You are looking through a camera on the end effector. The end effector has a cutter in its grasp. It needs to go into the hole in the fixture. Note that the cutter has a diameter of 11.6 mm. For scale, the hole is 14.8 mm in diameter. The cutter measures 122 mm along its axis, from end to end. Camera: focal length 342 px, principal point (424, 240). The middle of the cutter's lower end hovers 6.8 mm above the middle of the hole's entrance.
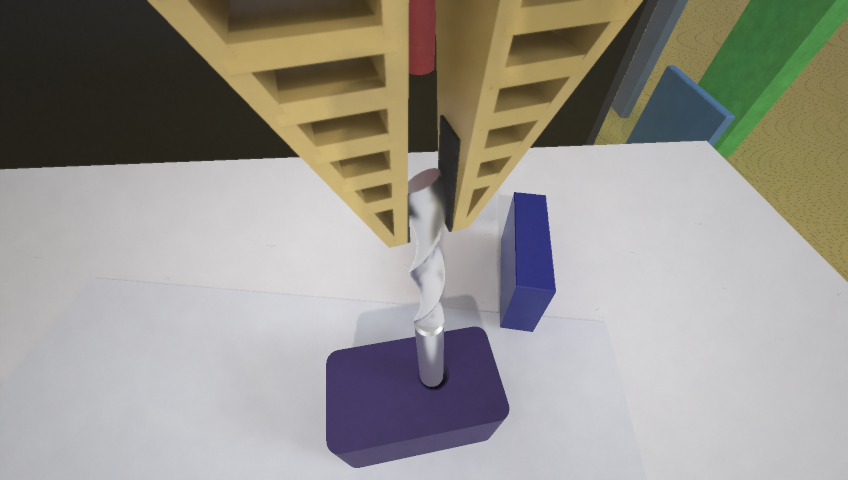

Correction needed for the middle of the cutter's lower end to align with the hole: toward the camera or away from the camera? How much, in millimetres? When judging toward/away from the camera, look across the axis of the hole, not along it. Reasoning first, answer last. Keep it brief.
Leading end at (431, 375), hole at (433, 373)
Gap along the axis ≈ 6.8 mm
Pushed straight in, it lands at (431, 379)
Its miss has a component of 6.3 px toward the camera
Scale that way ≈ 1.98 px/mm
Offset = 6.3 / 1.98 = 3.2 mm
Final answer: away, 3.2 mm
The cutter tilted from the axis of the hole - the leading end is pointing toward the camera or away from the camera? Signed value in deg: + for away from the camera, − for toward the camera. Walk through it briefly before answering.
Leading end at (431, 375)
50 mm back along its center line: (429, 327)
If it were straight, that would be at (433, 333)
The difference has a component of 6.3 px away from the camera
At about 2.42 px/mm, that's 6.3 / 2.42 = 2.6 mm
Its upper end leans asin(2.6 / 50) = 3° that way, so its leading end points toward the camera
Final answer: -3
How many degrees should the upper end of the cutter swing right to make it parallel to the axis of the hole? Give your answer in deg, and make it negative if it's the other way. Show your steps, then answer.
Leading end at (431, 375)
50 mm back along its center line: (429, 327)
If it were straight, that would be at (433, 333)
The difference has a component of 4.8 px left
At about 2.58 px/mm, that's 4.8 / 2.58 = 1.9 mm
Its upper end leans asin(1.9 / 50) = 2° that way, so its leading end points right
Final answer: +2
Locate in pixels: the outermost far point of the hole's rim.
(434, 359)
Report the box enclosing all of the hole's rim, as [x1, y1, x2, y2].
[419, 359, 447, 388]
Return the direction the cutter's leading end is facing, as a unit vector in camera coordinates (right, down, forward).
[0.03, 0.67, 0.74]
